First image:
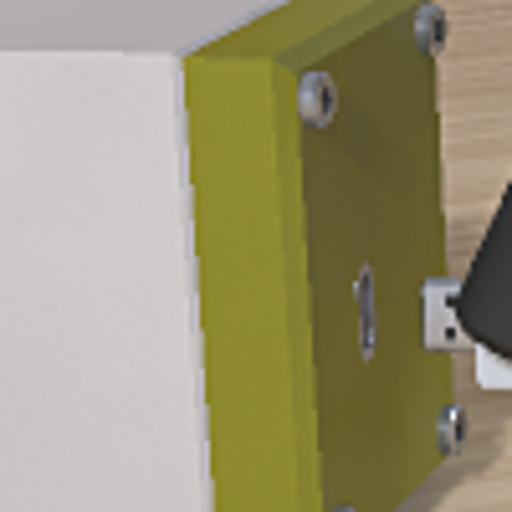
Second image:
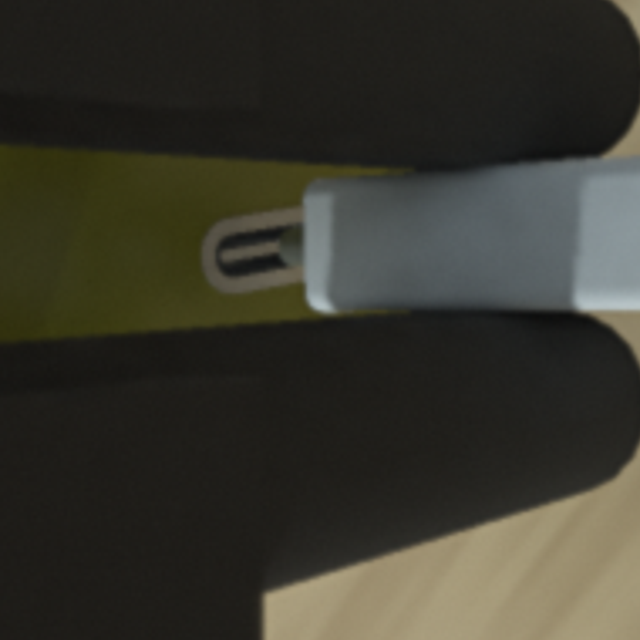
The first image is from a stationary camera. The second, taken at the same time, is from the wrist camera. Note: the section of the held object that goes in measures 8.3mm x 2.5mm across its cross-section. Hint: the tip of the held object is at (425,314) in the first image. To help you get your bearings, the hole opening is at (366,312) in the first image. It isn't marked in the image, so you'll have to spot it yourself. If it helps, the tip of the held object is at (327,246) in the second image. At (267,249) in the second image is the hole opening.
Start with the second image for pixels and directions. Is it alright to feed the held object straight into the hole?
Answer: No. Turn the held object 8° counterclockwise, as seen from its back end. Then slide it straight in.

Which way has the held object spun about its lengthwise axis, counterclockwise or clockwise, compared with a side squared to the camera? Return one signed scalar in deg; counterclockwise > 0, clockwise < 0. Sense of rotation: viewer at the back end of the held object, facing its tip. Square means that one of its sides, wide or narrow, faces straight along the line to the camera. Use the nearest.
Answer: -1
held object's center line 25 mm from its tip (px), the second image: (587,237)
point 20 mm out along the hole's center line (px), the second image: (457,249)
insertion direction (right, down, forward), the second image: [-0.70, 0.00, 0.71]
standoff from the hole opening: 6.8 mm
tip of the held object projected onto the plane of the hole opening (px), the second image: (266,246)
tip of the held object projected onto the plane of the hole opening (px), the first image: (367,311)

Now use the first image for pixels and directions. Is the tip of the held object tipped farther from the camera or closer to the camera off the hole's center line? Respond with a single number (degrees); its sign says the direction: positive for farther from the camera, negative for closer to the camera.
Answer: -1
